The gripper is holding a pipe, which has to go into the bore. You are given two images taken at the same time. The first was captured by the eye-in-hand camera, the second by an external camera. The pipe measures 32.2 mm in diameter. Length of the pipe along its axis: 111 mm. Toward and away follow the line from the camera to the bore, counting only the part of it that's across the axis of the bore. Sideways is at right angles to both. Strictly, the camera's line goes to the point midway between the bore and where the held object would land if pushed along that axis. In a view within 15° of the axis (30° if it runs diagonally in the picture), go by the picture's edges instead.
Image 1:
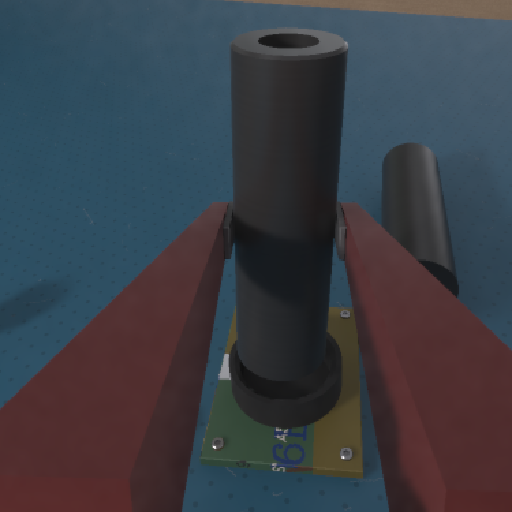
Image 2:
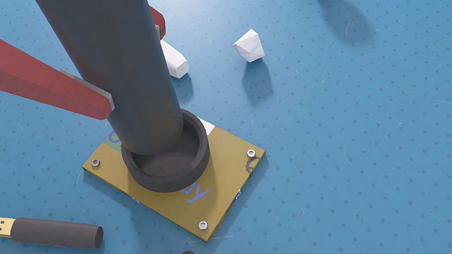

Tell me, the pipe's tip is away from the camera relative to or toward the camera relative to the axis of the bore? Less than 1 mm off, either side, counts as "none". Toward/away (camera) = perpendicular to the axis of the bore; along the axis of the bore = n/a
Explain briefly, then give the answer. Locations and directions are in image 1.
Image 1: bottom at [281, 346], bore at [284, 357]
Image 2: bottom at [150, 124], bore at [164, 142]
Let g be the gap along the axis, d the offset away from image 1's camera, and s the offset to the right in image 1
s ≈ -1.1 mm
In image 1 it looks 4.0 mm out along the axis: 0.68 g + 0.73 d = 4.0
In image 2 it looks 10.4 mm out along the axis: 0.53 g - 0.6 d - 0.6 s = 10.4
Solving: g = 12.0 mm, d = -5.7 mm
So: toward
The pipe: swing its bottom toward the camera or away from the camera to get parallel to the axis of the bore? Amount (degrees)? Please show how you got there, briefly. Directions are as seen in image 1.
Bottom at [281, 346]
50 mm back along its center line: [284, 230]
If it were straight, that would be at [273, 233]
The difference has a component of 3.0 px away from the camera
At about 1.8 px/mm, that's 3.0 / 1.8 = 1.7 mm
Its rear end leans asin(1.7 / 50) = 2° that way, so its bottom points toward the camera
So: away, 2°
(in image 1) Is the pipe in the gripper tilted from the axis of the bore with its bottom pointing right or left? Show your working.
Bottom at [281, 346]
50 mm back along its center line: [284, 230]
If it were straight, that would be at [273, 233]
The difference has a component of 10.8 px right
At about 3.11 px/mm, that's 10.8 / 3.11 = 3.5 mm
Its rear end leans asin(3.5 / 50) = 4° that way, so its bottom points left
So: left
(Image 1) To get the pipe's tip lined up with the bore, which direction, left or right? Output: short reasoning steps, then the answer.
Bottom at [281, 346], bore at [284, 357]
Gap along the axis ≈ 12.0 mm
Pushed straight in, it lands at [282, 369]
Its miss has a component of 2.8 px left
Scale that way ≈ 2.64 px/mm
Offset = 2.8 / 2.64 = 1.1 mm
So: right
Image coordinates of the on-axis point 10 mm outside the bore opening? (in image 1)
[283, 338]
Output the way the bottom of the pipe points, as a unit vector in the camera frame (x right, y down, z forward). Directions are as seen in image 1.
[0.01, 0.89, 0.46]
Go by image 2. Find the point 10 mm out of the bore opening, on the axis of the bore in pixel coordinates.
[160, 132]
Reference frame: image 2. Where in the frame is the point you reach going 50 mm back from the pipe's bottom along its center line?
[123, 65]
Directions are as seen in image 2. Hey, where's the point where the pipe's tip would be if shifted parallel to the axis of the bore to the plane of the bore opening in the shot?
[155, 137]
